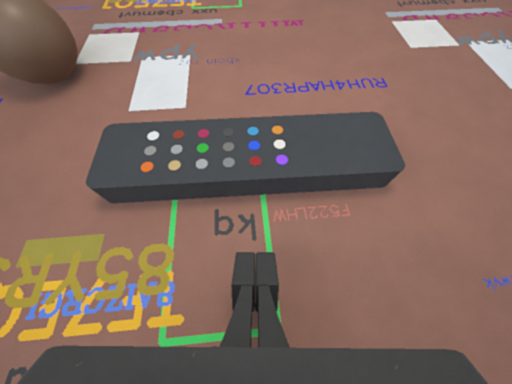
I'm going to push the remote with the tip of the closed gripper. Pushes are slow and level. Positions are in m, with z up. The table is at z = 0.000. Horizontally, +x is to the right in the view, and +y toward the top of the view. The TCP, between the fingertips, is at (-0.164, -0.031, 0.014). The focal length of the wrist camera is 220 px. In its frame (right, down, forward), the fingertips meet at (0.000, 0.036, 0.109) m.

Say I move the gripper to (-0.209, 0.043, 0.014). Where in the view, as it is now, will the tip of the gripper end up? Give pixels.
(186, 146)

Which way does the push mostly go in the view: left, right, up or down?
up

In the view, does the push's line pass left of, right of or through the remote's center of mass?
Left of it

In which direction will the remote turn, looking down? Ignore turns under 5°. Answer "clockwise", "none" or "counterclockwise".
clockwise

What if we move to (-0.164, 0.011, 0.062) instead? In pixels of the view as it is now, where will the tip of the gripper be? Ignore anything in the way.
(255, 131)
